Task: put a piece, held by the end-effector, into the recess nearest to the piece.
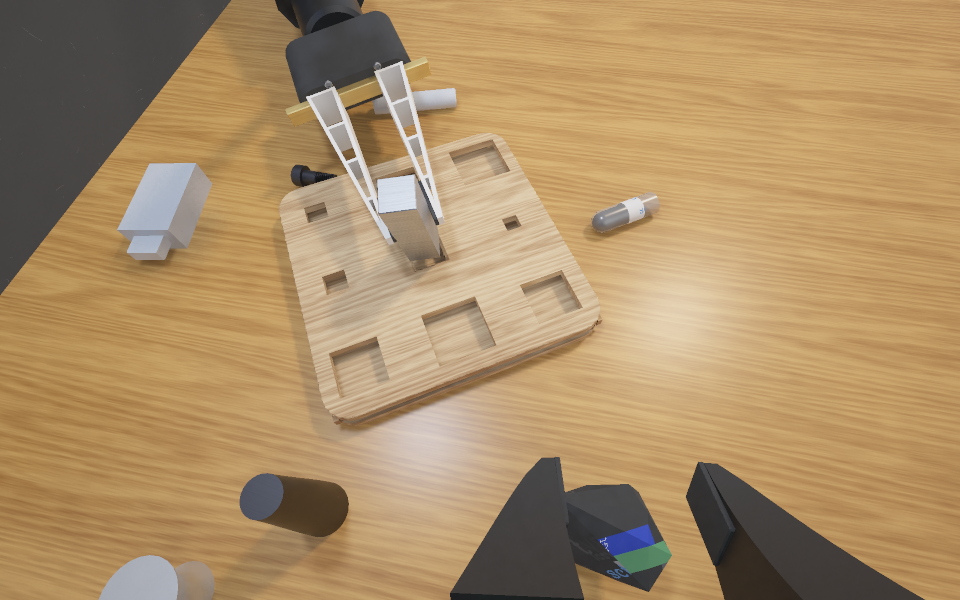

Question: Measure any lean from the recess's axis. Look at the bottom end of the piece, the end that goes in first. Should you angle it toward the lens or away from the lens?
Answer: toward
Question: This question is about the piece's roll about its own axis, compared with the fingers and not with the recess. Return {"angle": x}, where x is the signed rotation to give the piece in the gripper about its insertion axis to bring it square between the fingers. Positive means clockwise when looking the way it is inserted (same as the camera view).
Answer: {"angle": -16.8}
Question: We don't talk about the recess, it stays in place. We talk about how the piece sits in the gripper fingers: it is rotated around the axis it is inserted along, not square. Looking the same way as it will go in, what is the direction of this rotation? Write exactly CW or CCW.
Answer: CW
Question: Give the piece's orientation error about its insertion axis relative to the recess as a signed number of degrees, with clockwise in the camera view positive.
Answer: 16.5°
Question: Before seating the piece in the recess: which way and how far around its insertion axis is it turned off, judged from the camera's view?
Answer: clockwise 16.5°
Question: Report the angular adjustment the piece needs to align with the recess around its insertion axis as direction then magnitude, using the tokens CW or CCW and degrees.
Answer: CCW 16.5
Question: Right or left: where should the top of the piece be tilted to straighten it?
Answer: right
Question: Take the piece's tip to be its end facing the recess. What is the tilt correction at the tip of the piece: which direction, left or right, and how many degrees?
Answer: Left, 6.4°
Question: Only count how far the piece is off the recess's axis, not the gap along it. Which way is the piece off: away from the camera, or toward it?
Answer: away
